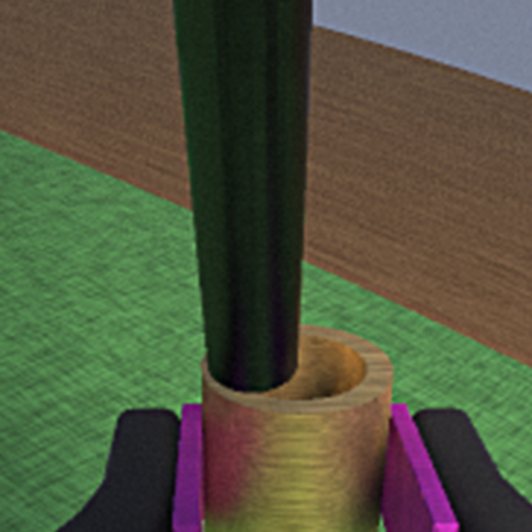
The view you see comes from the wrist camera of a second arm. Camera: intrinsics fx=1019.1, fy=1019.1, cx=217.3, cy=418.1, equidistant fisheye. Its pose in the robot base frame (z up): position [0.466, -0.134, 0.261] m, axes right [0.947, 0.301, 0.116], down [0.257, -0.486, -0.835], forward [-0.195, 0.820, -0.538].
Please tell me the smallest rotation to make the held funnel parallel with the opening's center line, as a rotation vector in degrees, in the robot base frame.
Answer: [-12, -2, -2]

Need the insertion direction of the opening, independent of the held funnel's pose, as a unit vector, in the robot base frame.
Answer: [0.13, 0.00, -0.99]

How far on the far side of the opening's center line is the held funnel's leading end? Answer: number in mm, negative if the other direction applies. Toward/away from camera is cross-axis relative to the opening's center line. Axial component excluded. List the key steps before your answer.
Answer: Leading end at (252, 362), opening at (297, 365)
Gap along the axis ≈ 4.4 mm
Pushed straight in, it lands at (252, 400)
Its miss has a component of 36.1 px nearer to the camera
Scale that way ≈ 4.52 px/mm
Offset = 36.1 / 4.52 = 8.0 mm
=> -8.0

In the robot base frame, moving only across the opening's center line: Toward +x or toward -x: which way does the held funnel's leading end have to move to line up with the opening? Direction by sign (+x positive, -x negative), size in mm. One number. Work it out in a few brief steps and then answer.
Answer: Move to the right ≈ 4.7 mm, along [0.96, 0.24, 0.13]
Move further from the camera ≈ 8.0 mm, along [-0.24, 0.97, -0.03]
x: 4.7 × 0.96 + 8.0 × -0.24 = 2.6 mm
=> 2.6

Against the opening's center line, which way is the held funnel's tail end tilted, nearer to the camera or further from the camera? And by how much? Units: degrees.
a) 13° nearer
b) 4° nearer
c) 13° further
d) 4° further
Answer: a

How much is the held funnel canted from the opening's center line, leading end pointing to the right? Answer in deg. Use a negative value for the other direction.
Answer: 1

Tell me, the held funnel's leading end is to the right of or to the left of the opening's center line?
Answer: Left

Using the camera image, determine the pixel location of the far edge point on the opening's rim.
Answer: (296, 334)

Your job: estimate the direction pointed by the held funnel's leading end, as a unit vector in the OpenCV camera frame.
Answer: [0.04, 0.73, 0.69]

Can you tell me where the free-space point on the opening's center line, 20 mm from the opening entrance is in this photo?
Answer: (302, 190)

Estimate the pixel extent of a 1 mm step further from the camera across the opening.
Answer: 4.2

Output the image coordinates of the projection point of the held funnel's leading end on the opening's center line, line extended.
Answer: (298, 329)

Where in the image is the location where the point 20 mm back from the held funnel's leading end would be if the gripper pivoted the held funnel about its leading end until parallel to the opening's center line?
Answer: (253, 171)
